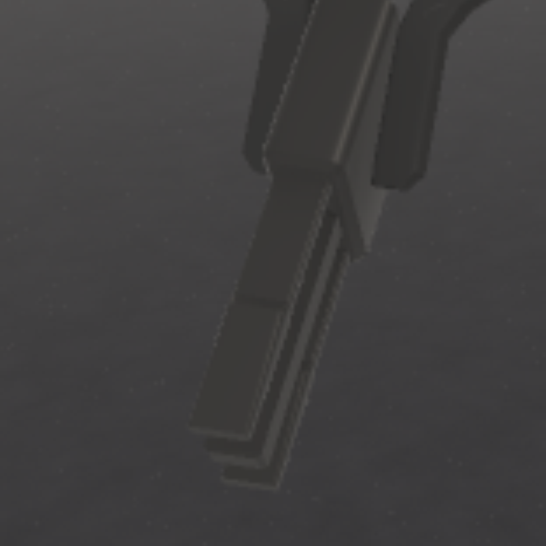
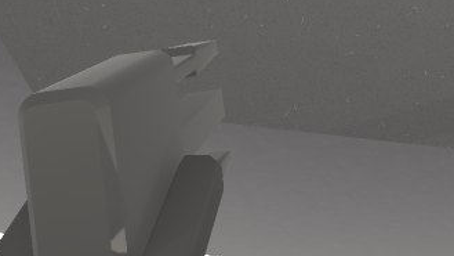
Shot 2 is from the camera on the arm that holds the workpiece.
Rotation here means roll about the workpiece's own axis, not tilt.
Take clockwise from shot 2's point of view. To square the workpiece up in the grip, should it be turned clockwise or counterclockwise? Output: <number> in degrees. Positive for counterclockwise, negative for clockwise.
-8
